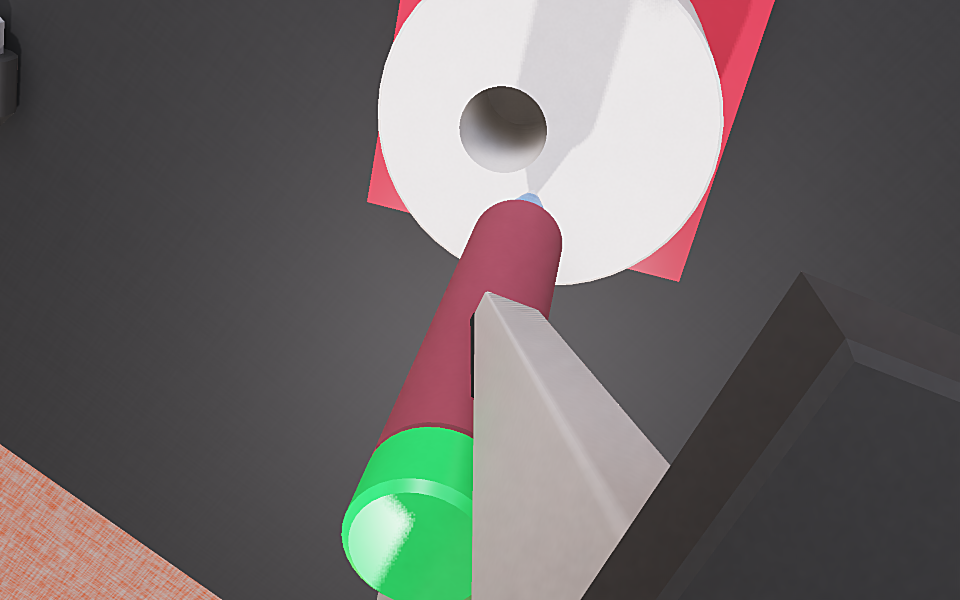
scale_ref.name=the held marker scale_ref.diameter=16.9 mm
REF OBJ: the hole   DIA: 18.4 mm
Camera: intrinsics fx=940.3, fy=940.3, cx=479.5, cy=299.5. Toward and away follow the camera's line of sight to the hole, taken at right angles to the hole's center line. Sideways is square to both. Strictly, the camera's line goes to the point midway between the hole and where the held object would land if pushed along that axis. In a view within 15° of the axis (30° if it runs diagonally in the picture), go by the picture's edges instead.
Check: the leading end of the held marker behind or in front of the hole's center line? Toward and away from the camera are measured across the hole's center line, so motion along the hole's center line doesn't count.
Behind
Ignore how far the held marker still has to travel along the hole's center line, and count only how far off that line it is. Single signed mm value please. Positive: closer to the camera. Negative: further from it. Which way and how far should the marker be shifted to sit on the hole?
10.3
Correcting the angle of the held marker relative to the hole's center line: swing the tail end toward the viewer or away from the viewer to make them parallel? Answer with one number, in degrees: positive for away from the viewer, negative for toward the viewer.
0.0
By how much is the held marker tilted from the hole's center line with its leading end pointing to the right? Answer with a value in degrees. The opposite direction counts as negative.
0.0
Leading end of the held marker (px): (532, 193)
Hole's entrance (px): (502, 130)
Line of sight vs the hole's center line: 16.8 deg
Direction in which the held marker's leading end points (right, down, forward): [0.15, -0.42, 0.89]
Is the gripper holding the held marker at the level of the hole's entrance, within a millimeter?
Yes
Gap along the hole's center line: 0.1 mm
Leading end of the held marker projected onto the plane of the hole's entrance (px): (532, 193)
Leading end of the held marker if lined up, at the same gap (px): (502, 130)
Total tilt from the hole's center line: 0.0 deg
